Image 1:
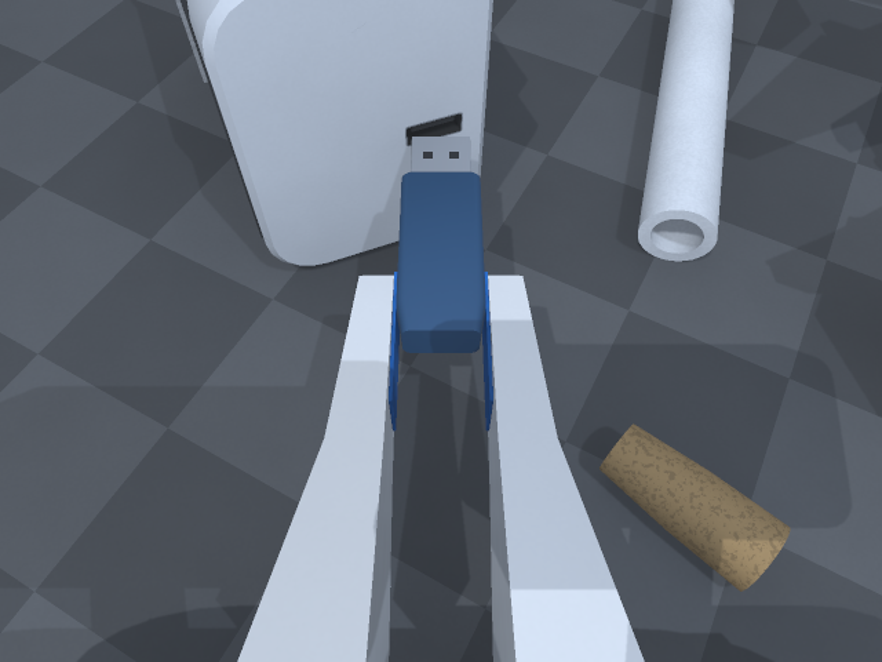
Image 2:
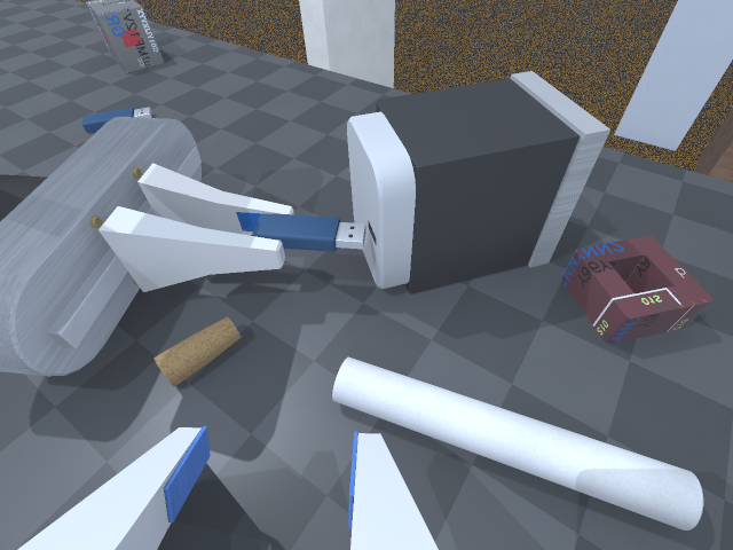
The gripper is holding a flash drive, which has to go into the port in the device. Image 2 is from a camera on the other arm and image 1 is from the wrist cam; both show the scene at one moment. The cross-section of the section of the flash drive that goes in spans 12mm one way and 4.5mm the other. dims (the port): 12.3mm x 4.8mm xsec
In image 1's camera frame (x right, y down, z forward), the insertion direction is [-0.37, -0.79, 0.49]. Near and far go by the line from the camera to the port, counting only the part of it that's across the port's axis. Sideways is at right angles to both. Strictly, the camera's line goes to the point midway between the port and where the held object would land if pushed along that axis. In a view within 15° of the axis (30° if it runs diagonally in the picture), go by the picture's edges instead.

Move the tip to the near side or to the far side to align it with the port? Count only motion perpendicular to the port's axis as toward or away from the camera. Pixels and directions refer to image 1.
near side
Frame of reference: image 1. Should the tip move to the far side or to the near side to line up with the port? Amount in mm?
near side, 0.9 mm
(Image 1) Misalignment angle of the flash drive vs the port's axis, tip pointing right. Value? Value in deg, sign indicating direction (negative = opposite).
+20
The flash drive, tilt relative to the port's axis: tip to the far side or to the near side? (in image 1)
far side
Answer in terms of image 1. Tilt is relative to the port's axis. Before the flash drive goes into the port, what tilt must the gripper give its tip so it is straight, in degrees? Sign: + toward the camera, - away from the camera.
+9°
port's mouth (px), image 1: (434, 129)
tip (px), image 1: (441, 144)
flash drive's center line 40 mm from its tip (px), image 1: (441, 301)
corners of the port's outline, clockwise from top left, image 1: (406, 128), (461, 112), (460, 130), (407, 145)
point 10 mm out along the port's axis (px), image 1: (452, 161)
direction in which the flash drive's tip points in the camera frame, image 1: [0.00, -0.84, 0.54]
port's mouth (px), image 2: (372, 232)
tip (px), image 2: (364, 236)
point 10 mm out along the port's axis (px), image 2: (350, 237)
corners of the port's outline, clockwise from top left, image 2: (368, 220), (376, 238), (376, 246), (368, 227)
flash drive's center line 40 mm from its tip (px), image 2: (276, 230)
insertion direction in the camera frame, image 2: [0.96, -0.23, 0.16]
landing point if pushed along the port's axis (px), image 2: (372, 234)
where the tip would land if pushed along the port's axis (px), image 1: (434, 132)
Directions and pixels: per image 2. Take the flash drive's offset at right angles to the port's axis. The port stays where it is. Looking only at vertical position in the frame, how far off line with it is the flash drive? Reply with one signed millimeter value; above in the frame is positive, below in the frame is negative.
-0.7 mm
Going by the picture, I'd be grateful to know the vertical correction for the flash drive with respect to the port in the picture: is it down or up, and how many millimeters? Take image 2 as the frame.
Up, 0.7 mm
